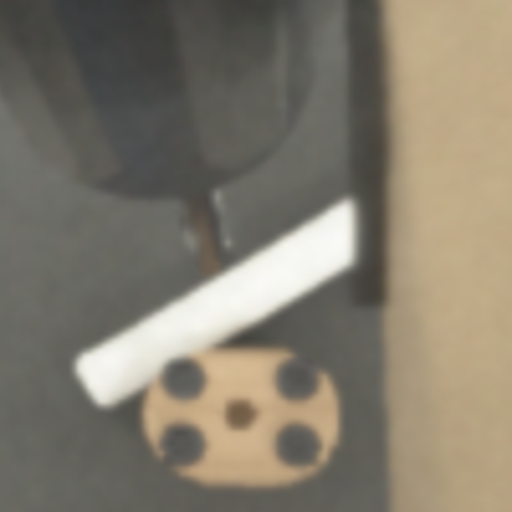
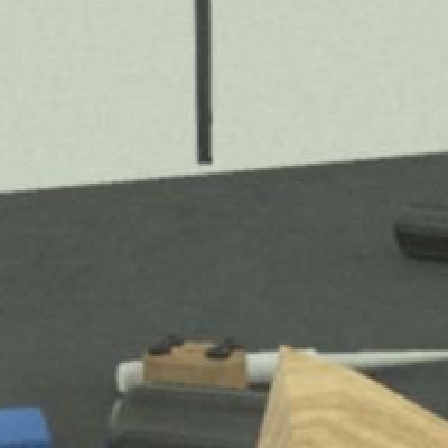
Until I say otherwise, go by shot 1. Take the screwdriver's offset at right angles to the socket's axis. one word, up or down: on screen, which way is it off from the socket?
up
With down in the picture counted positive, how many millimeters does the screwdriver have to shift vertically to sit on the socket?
12.3 mm
